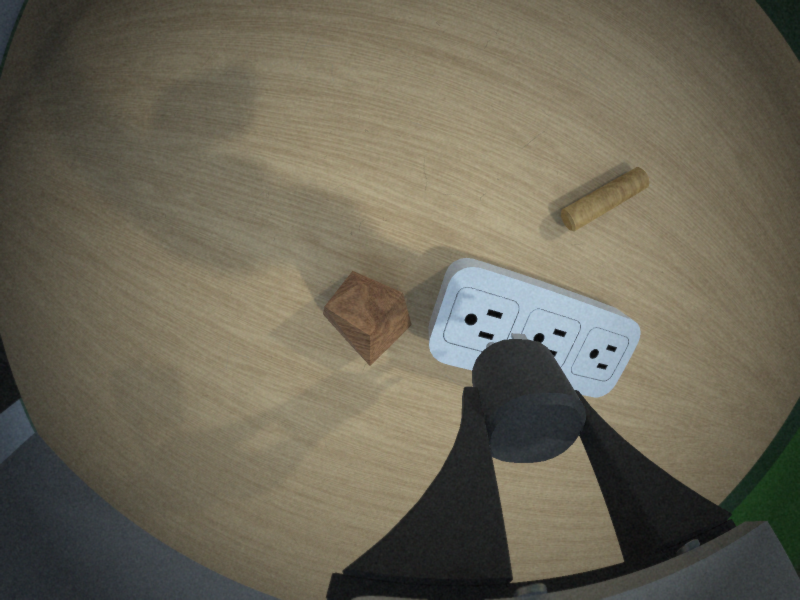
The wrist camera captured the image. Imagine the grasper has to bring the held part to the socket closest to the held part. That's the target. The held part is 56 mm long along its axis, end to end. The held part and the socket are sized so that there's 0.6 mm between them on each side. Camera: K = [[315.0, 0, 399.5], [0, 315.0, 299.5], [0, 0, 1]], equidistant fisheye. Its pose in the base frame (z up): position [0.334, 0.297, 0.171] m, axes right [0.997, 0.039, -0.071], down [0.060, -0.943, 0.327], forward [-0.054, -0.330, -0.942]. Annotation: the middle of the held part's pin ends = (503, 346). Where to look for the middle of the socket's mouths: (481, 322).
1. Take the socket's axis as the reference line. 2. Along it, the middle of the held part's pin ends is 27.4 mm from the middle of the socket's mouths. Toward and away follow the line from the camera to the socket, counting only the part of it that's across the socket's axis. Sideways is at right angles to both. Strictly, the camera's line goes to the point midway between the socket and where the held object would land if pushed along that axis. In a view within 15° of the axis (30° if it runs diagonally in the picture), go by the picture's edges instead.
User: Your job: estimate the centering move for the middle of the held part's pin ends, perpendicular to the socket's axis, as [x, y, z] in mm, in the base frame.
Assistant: [-5.6, -0.2, 0.0]
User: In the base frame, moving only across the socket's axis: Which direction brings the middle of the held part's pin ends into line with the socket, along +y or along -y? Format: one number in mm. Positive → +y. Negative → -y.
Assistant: -0.2
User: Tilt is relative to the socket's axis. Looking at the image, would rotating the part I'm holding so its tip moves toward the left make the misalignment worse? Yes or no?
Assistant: No
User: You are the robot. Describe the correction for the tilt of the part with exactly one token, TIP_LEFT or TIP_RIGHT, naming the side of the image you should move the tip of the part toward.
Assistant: TIP_LEFT
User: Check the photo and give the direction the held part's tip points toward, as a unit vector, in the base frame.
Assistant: [0.03, 0.02, -1.00]
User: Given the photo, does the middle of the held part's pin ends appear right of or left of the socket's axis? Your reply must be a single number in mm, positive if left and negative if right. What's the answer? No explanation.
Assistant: -4.9
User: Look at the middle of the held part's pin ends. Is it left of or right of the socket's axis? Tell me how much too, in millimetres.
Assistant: 4.9 mm right
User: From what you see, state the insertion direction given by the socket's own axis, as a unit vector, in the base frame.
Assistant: [0.00, 0.00, -1.00]
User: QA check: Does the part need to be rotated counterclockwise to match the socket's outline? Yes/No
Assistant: No
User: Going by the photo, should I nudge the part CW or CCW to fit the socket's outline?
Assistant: Nudge it 12° CW.
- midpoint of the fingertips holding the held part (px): (522, 393)
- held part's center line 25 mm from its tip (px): (516, 378)
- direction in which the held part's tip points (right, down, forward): [0.10, -0.34, 0.93]
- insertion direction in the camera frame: [0.07, -0.33, 0.94]
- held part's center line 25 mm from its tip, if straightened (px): (518, 377)
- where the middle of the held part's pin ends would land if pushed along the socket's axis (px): (491, 322)
